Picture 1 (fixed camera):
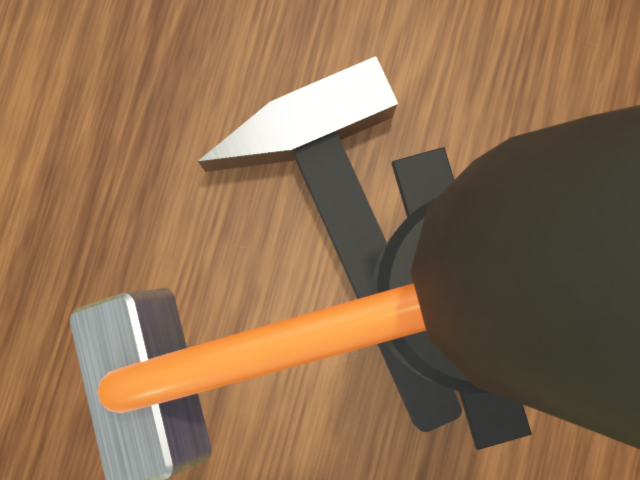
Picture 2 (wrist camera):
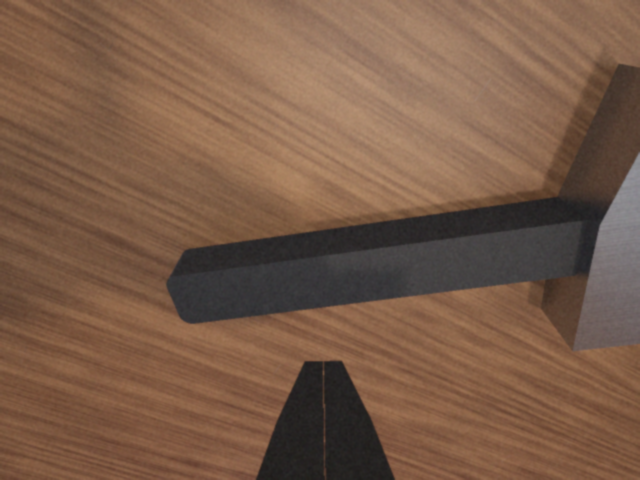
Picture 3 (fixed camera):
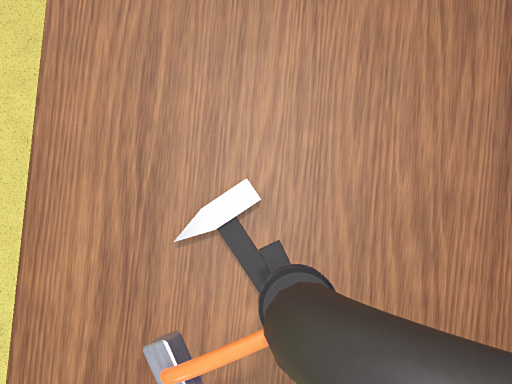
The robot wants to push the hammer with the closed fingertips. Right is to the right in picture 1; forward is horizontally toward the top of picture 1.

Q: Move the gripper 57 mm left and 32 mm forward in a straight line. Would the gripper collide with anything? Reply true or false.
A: false
